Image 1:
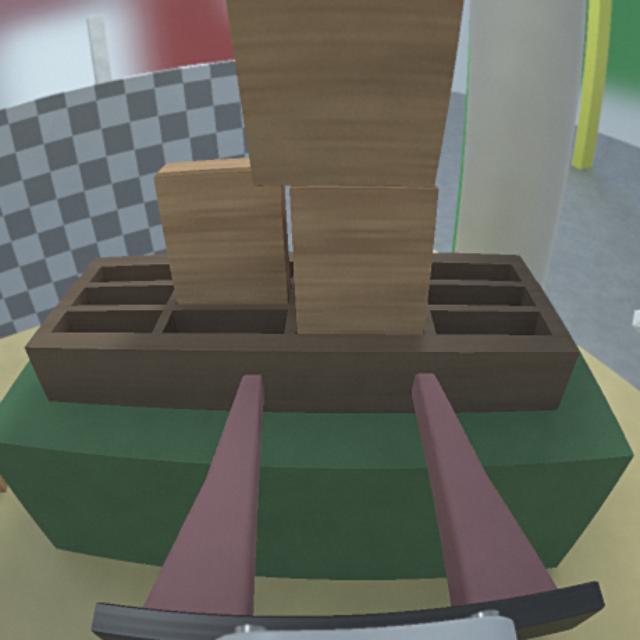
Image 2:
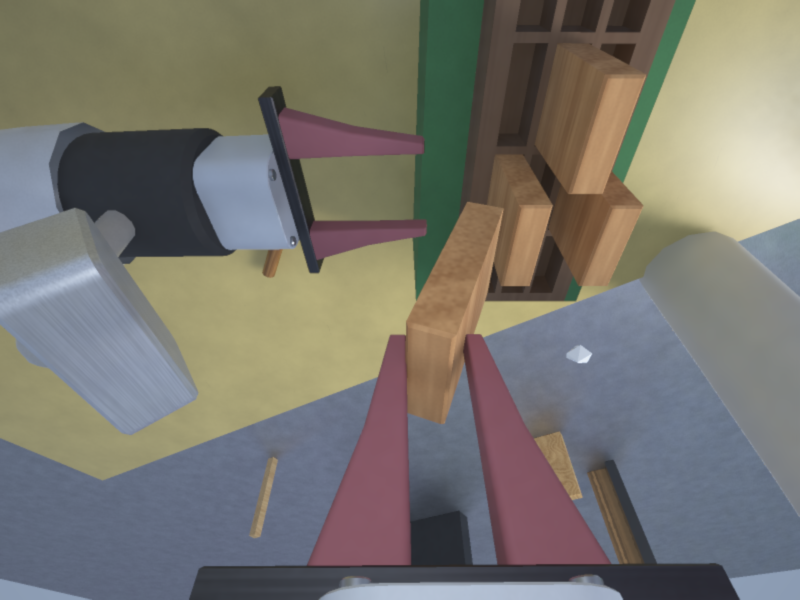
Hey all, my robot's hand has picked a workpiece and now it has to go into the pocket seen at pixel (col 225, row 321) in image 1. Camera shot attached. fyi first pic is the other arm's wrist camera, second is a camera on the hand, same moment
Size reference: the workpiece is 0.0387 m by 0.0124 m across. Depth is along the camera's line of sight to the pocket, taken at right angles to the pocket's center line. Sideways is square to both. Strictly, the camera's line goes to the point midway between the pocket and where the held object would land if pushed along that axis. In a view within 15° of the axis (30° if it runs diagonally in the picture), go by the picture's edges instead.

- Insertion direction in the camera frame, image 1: [0.04, 0.81, 0.59]
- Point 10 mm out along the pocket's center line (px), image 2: (526, 106)
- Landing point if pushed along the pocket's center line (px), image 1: (342, 363)
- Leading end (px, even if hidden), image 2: (478, 250)
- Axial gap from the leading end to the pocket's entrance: 55.3 mm
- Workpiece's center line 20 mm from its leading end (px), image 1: (344, 92)
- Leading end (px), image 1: (343, 170)
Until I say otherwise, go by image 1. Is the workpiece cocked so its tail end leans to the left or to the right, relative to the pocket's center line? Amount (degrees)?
2° left
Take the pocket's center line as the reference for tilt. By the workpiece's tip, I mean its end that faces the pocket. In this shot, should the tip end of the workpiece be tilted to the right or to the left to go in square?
It should be tilted to the left.
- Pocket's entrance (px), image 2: (520, 98)
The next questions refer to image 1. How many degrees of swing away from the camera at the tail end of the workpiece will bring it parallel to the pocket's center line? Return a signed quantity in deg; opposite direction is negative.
+21
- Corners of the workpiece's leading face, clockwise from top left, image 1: (263, 157), (422, 158), (429, 187), (258, 186)
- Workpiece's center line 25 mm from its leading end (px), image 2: (461, 291)
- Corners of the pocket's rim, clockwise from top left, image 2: (513, 42), (548, 43), (526, 146), (496, 146)
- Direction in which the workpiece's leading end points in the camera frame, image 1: [0.05, 0.54, 0.84]
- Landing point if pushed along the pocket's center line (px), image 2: (460, 183)
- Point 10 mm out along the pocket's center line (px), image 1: (221, 294)
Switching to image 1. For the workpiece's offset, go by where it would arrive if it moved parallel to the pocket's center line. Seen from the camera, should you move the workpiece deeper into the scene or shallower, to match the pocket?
Deeper
